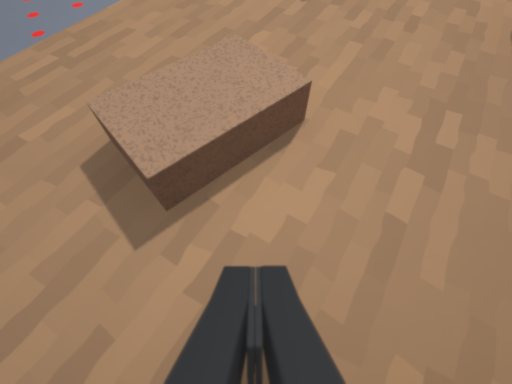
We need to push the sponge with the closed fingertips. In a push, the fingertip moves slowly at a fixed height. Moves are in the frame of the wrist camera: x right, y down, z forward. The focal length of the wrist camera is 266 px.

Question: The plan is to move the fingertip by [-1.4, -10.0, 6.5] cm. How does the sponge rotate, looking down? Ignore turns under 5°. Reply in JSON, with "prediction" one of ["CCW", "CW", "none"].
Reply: {"prediction": "CCW"}
